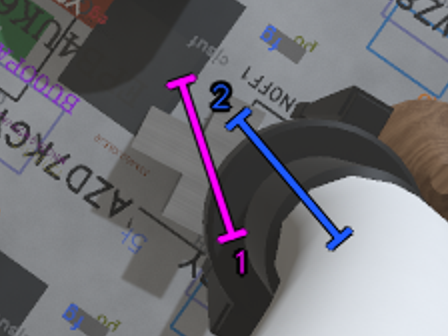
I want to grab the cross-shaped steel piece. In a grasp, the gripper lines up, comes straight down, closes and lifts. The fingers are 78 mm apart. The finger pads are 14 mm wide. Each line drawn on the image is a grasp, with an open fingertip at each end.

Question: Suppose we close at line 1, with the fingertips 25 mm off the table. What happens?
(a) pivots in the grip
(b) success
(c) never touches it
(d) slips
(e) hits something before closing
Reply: c
